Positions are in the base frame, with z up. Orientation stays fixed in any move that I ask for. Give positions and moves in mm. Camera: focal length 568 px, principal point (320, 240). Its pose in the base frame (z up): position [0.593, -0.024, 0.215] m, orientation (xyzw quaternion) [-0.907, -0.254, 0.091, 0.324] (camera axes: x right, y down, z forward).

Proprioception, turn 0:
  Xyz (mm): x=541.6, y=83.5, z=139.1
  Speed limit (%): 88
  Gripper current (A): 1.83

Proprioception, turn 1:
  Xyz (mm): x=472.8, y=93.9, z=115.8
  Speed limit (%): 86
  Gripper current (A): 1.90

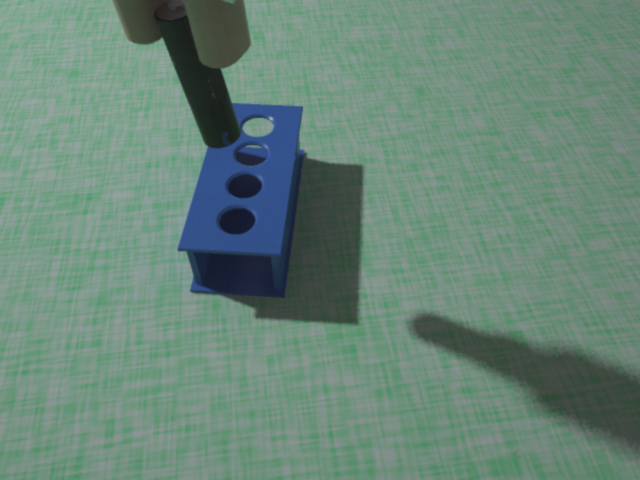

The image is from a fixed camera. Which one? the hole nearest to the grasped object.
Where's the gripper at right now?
x=472.8, y=93.9, z=115.8

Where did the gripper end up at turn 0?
x=541.6, y=83.5, z=139.1

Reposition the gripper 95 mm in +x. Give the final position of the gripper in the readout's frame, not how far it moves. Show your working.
Now at x=472.8, y=93.9, z=115.8
Move by x=95.0, y=0.0, z=0.0
x: 472.8 + 95.0 = 567.8
y: 93.9 + 0.0 = 93.9
z: 115.8 + 0.0 = 115.8
Final answer: x=567.8, y=93.9, z=115.8
